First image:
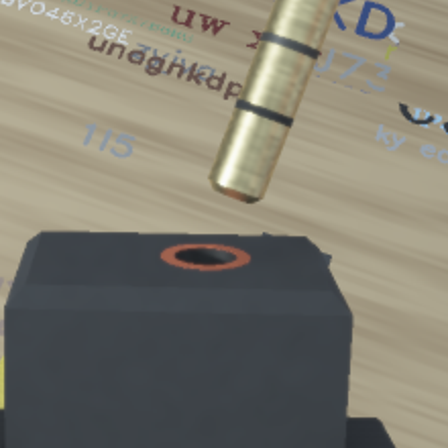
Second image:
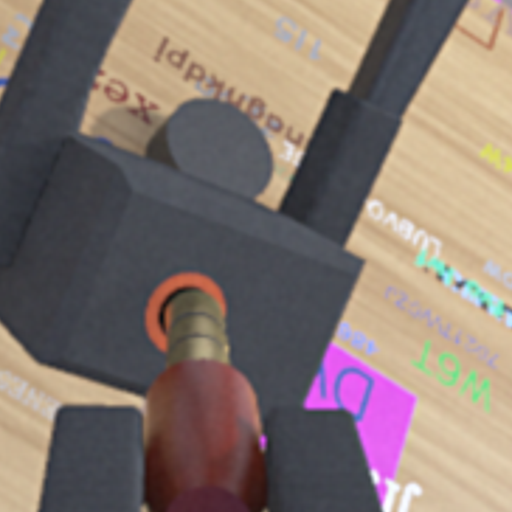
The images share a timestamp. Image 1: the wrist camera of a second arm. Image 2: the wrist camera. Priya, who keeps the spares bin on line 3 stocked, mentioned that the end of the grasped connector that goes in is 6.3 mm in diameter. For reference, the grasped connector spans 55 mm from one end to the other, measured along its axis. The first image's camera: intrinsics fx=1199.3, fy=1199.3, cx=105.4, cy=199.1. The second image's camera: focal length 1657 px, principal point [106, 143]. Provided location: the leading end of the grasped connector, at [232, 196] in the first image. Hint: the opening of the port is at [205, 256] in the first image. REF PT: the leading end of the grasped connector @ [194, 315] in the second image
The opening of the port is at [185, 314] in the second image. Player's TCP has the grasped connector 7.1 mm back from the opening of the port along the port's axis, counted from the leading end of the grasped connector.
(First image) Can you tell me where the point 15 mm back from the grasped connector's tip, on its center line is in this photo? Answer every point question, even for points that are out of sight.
[282, 64]
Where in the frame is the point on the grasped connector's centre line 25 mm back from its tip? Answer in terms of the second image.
[199, 393]
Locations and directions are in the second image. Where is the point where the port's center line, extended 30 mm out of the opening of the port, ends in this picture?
[298, 402]
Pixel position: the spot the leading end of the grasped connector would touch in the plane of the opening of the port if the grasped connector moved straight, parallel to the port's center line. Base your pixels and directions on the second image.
[171, 297]
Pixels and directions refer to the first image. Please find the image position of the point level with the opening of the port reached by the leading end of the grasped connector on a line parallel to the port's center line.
[229, 260]
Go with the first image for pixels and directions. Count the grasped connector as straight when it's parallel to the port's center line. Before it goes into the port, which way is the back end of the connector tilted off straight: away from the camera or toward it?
The back end is tilted 9.7° away from the camera.
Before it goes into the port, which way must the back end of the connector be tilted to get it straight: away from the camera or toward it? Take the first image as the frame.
The back end must be tilted 9.7° toward the camera.
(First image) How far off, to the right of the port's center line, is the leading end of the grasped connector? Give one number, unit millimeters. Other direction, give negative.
3
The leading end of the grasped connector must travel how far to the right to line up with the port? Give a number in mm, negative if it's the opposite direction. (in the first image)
-3
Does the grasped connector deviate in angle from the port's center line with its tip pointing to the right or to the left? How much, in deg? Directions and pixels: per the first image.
18.7 deg left
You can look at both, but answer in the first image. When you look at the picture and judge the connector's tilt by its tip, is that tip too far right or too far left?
The tip is too far left.
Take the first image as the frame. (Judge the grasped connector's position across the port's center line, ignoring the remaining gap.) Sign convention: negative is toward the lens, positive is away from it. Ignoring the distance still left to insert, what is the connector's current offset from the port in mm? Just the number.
-1
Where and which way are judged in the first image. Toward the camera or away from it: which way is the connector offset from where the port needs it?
Toward
